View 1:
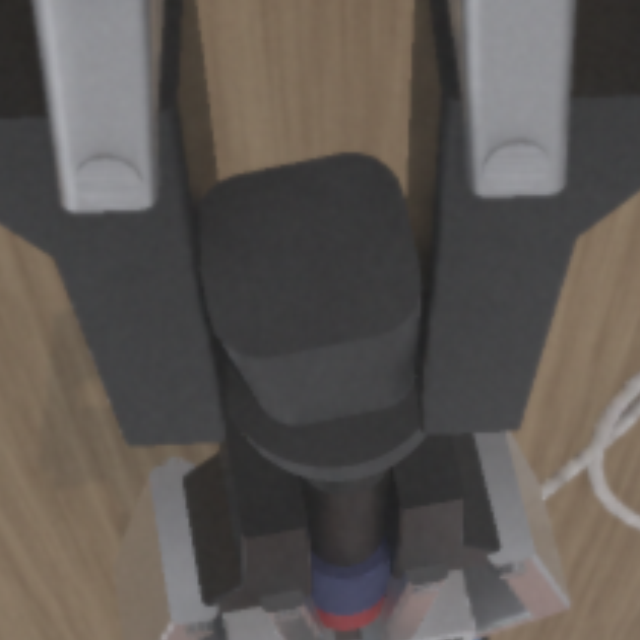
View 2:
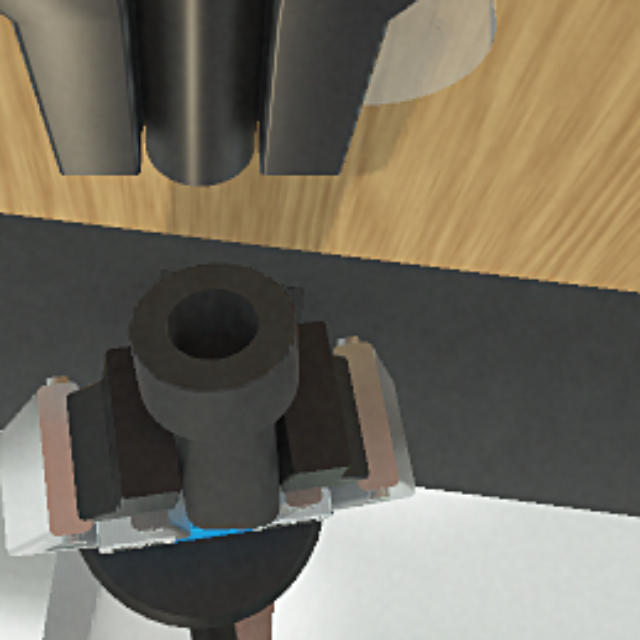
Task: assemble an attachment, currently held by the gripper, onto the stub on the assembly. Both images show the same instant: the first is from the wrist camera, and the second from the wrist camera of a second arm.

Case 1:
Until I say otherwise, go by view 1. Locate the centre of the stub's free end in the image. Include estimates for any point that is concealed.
(343, 446)
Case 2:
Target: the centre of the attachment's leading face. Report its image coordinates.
(335, 370)
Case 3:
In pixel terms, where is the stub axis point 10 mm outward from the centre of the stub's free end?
(343, 419)
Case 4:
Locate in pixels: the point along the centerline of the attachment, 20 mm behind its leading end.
(325, 330)
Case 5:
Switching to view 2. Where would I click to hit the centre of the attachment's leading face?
(212, 323)
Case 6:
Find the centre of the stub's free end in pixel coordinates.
(200, 149)
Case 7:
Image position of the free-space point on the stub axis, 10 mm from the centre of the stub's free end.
(200, 195)
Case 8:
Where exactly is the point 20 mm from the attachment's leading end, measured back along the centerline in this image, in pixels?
(222, 403)
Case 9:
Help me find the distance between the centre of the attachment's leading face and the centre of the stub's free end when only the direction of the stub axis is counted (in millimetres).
36.7
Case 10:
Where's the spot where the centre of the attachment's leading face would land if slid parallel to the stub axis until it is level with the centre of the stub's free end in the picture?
(215, 181)
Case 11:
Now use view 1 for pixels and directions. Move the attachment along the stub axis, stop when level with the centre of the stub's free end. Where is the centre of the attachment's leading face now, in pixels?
(337, 480)
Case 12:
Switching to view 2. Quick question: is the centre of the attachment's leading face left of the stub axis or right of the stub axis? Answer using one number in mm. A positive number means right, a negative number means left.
1.9
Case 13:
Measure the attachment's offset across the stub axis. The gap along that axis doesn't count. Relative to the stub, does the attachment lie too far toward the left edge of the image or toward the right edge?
It lies too far toward the right edge.
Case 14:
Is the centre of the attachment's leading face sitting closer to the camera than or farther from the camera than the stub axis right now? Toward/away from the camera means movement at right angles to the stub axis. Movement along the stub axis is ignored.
Closer
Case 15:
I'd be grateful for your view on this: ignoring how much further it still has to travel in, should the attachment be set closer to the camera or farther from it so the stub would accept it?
farther
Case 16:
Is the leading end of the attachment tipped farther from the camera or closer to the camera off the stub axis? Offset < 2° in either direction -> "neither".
Farther
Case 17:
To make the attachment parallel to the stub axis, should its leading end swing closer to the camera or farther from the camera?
Closer
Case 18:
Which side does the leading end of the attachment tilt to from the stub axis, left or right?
Left
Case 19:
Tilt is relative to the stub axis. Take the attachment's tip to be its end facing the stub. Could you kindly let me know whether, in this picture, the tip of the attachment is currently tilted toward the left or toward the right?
The tip is tilted toward the left.
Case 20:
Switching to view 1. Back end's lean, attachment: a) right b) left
b
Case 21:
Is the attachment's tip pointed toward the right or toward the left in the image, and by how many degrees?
Toward the right, 2.5°
